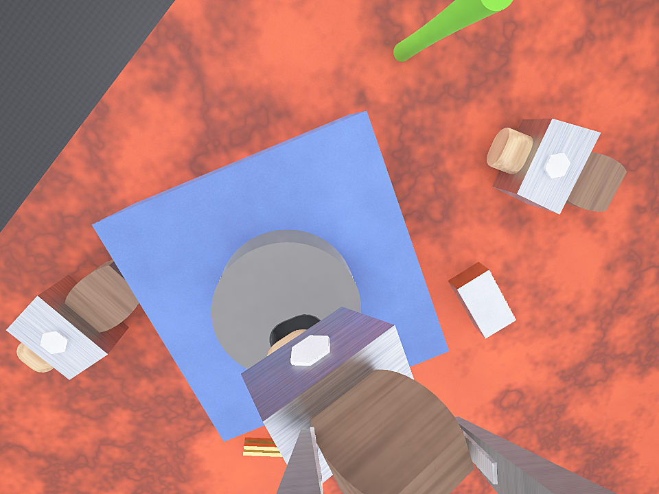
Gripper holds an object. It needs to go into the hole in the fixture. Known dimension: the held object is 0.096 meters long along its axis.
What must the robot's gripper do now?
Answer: Tilt the object's tail end 24 degrees to the left and 6 degrees away from the viewer, pivoting on its leading end. Shift the object 0.0037 m to the right and 0.0088 m away from the viewer. Then guide it straight in.

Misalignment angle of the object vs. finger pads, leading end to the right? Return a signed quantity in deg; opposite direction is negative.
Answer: -23

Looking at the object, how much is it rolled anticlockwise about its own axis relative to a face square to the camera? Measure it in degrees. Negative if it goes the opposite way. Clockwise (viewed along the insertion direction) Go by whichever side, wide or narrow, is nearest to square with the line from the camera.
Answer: -17

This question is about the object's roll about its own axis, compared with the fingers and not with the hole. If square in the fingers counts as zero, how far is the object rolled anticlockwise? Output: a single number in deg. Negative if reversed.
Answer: +22

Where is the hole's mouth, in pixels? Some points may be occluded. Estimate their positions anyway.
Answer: x=298, y=336

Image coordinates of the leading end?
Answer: x=291, y=352

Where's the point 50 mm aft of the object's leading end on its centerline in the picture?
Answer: x=346, y=404

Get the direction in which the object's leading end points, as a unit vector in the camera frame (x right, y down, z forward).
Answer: [-0.49, -0.16, 0.85]

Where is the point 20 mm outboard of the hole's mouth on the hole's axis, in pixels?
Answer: x=299, y=356

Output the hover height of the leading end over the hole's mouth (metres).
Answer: 0.0305 m

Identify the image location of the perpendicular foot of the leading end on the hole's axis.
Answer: x=299, y=368

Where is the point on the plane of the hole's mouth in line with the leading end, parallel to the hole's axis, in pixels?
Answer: x=291, y=323

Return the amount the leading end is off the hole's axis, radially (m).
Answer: 0.0095 m
